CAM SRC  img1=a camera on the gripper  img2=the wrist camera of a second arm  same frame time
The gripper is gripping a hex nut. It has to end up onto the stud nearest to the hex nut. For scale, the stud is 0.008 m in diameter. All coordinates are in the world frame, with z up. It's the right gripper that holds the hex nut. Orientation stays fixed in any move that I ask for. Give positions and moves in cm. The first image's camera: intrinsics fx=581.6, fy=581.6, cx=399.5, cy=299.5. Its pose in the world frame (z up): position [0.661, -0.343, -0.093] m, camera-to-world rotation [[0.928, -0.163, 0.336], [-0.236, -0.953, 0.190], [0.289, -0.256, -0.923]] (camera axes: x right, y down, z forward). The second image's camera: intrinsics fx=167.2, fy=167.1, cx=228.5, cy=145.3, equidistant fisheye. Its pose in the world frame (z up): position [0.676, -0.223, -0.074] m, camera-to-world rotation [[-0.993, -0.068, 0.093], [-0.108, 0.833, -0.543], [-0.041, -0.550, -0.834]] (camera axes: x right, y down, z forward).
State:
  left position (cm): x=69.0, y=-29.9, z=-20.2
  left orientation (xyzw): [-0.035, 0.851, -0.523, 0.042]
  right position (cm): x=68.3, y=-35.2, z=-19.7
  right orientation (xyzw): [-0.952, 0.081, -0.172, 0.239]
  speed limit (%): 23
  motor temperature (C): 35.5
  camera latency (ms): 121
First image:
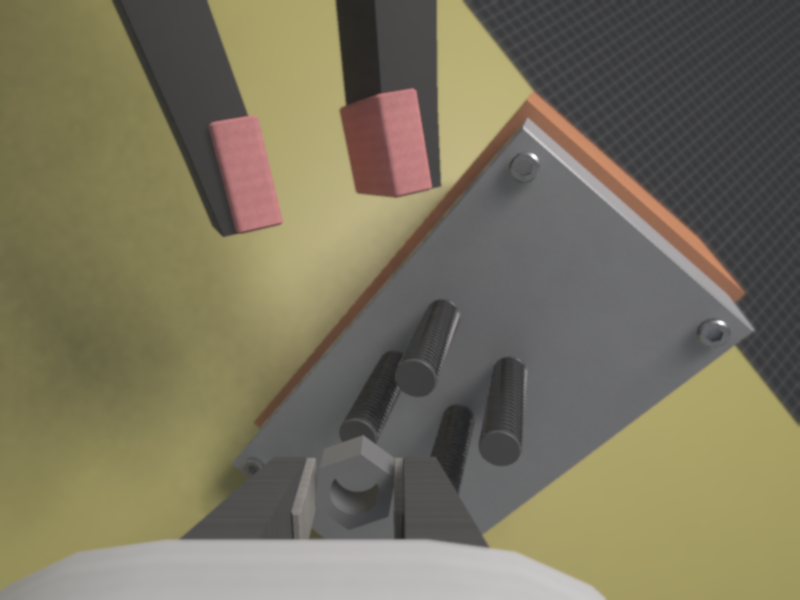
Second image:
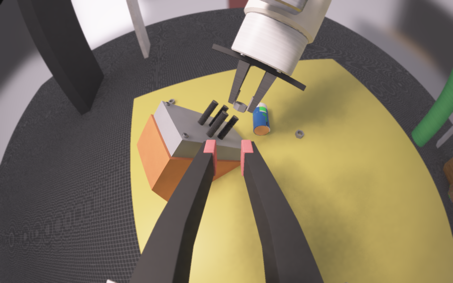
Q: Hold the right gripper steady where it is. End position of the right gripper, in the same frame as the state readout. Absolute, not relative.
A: x=68.3, y=-35.2, z=-19.7

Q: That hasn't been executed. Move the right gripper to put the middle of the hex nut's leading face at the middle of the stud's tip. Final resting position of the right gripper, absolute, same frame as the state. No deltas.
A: x=68.6, y=-34.6, z=-20.3
